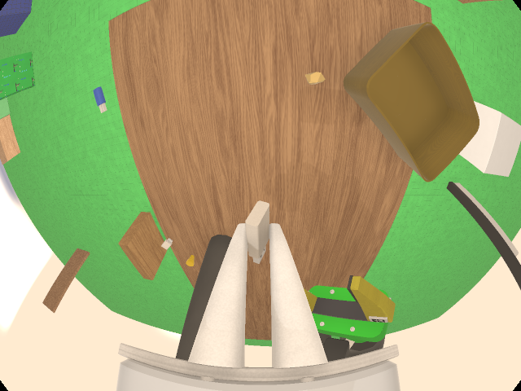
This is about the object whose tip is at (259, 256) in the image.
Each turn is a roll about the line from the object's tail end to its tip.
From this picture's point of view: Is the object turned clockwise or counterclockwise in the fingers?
clockwise
